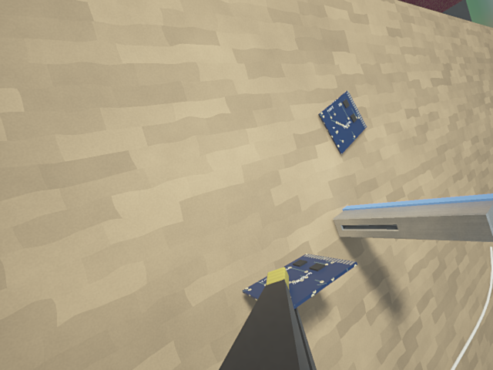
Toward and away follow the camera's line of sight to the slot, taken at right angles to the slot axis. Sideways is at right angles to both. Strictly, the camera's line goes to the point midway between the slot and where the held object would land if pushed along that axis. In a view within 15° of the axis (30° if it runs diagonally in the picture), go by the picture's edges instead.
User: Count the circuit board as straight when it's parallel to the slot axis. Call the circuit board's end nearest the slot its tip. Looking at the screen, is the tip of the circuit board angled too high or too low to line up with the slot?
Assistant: Too low
